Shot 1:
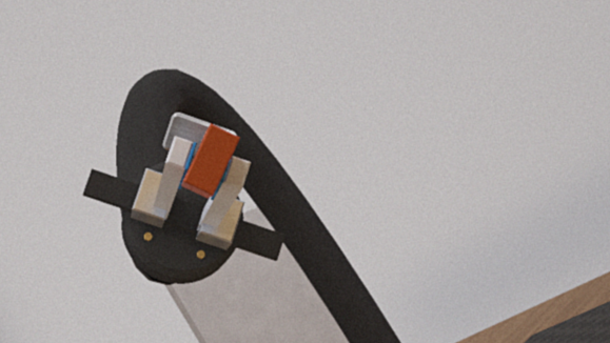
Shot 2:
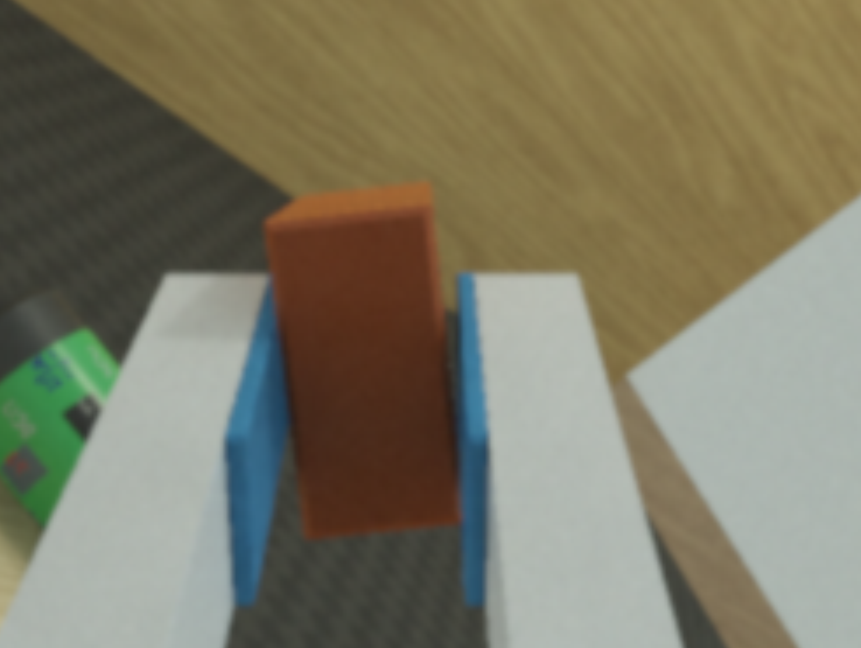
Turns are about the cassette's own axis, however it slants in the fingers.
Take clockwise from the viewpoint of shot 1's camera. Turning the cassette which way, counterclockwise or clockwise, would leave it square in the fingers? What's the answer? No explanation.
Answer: counterclockwise
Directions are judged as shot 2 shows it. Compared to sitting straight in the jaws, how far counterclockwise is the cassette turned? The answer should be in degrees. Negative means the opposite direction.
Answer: 6
